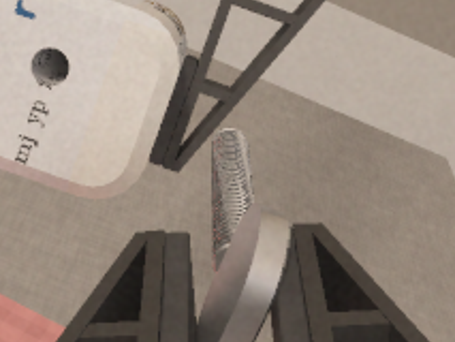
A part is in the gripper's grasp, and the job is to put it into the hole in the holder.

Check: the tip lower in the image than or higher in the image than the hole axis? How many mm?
10 mm lower

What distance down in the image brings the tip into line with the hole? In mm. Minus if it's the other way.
-10

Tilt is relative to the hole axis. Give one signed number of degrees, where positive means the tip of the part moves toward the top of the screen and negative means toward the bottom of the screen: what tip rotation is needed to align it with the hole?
-11.1

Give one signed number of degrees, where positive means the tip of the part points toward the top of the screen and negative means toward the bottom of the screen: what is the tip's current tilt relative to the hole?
11.1
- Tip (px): (229, 143)
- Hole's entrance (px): (50, 66)
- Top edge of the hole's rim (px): (49, 47)
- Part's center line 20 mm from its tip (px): (233, 210)
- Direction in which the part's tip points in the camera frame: [0.01, -0.35, 0.94]
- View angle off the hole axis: 12.3°
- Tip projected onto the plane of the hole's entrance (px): (229, 141)
